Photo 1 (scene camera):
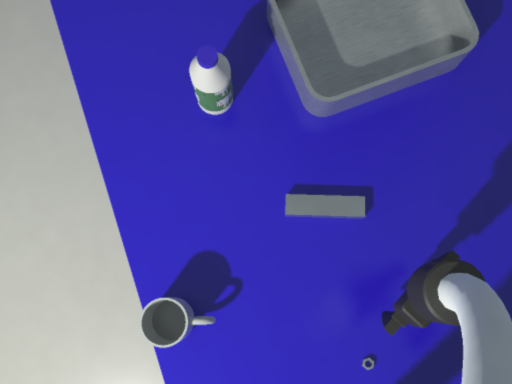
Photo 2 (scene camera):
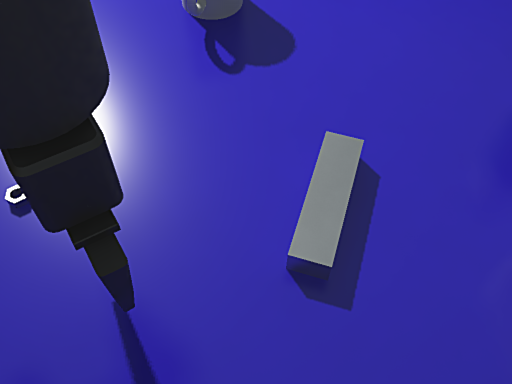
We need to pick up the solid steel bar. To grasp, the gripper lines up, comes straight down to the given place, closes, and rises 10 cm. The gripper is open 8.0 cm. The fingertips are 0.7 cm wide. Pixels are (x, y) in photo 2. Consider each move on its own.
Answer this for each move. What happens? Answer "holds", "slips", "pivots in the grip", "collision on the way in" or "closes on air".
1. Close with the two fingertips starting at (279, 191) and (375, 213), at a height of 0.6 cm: holds
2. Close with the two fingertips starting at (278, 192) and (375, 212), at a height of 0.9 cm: holds
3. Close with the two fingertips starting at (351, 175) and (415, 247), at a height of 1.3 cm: collision on the way in
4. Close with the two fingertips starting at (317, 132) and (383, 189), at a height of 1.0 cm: pivots in the grip
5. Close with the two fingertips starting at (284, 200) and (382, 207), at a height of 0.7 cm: holds
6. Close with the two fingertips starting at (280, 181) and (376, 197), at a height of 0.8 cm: holds
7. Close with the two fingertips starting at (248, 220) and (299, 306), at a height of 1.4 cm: closes on air
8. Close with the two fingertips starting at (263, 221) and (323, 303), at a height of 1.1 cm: slips
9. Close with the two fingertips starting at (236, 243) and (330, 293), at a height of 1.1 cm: closes on air
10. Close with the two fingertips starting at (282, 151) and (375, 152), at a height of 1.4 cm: pivots in the grip
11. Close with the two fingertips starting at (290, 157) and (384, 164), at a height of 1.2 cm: pivots in the grip
